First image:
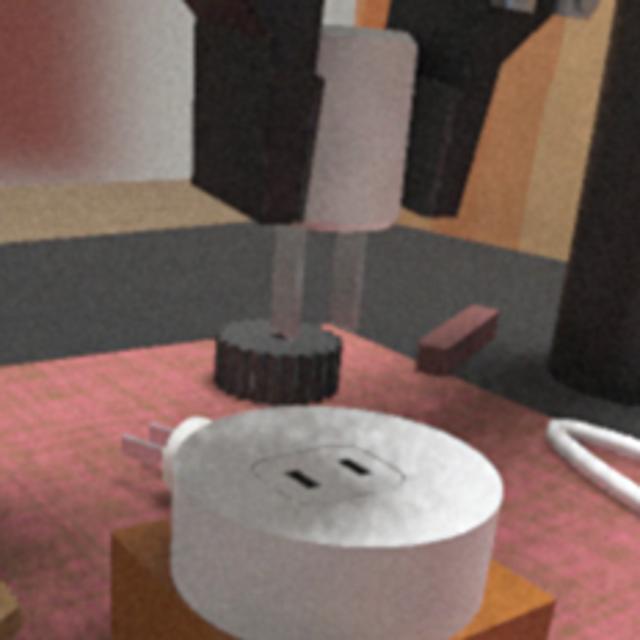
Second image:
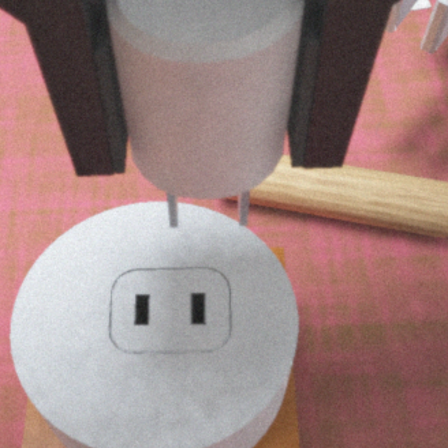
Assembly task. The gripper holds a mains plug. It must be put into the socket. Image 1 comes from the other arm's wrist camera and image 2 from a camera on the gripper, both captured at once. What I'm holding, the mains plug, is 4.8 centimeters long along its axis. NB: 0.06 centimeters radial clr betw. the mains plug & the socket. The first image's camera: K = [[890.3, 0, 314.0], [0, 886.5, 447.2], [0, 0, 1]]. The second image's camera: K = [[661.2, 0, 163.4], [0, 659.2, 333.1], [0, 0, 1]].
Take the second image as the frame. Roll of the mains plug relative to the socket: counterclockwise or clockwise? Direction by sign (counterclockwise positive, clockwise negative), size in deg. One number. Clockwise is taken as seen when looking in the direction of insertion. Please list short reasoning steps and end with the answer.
Across its tip, its midline runs from [170, 215] to [246, 213]
Matched to the socket, that would run from [170, 215] to [246, 213]
So it's rolled about 0°
Answer: 0

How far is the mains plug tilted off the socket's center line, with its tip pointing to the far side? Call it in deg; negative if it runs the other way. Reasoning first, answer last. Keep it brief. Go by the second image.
Tip at [208, 214]
30 mm back along its center line: [206, 91]
If it were straight, that would be at [205, 89]
The difference has a component of 2.6 px to the near side
At about 5.0 px/mm, that's 2.6 / 5.0 = 0.5 mm
Its upper end leans asin(0.5 / 30) = 1° that way, so its tip points to the far side
Answer: 1

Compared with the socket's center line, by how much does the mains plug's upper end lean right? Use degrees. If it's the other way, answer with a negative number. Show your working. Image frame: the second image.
Tip at [208, 214]
30 mm back along its center line: [206, 91]
If it were straight, that would be at [205, 89]
The difference has a component of 0.2 px right
At about 6.9 px/mm, that's 0.2 / 6.9 = 0.0 mm
Its upper end leans asin(0.0 / 30) = 0° that way
Answer: 0

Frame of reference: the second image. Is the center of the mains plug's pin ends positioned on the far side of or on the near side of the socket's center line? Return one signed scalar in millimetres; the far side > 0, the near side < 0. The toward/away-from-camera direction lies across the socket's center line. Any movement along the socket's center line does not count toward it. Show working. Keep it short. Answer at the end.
The second image: tip at [208, 214], socket at [170, 309]
The first image: tip at [314, 330], socket at [328, 472]
Let g be the gap along the axis, d the offset away from the second image's camera, and s the offset to the right in the second image
s ≈ 9.2 mm
In the second image it looks 16.6 mm out along the axis: 0.48 g + 0.87 d - 0.06 s = 16.6
In the first image it looks 24.3 mm out along the axis: 0.91 g - 0.31 d - 0.29 s = 24.3
Solving: g = 30.6 mm, d = 2.8 mm
Answer: 2.8
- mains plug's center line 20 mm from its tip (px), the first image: [323, 212]
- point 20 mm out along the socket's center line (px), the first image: [338, 376]
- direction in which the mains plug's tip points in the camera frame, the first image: [-0.07, 0.92, 0.38]
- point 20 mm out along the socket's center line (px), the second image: [163, 260]
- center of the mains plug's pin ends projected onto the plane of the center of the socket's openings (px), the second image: [209, 295]
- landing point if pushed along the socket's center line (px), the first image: [300, 488]

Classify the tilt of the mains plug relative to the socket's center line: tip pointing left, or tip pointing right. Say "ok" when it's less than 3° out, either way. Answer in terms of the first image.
ok

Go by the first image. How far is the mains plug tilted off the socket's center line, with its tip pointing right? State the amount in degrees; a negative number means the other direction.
1
